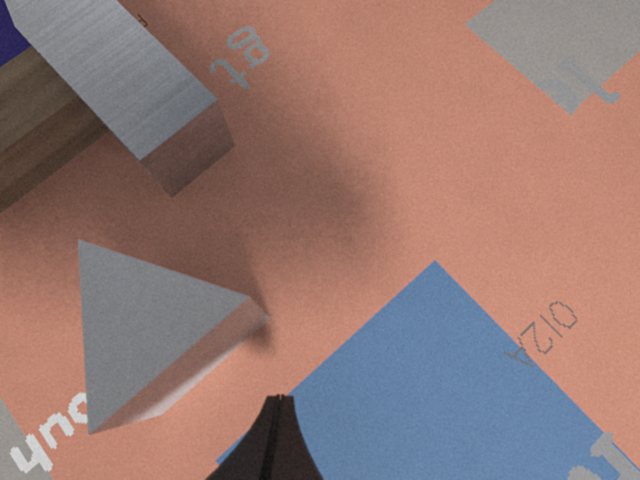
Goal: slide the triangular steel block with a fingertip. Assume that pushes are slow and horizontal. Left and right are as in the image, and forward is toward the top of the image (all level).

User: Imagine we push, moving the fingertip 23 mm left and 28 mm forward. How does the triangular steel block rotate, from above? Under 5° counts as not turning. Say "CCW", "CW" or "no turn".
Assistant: CCW
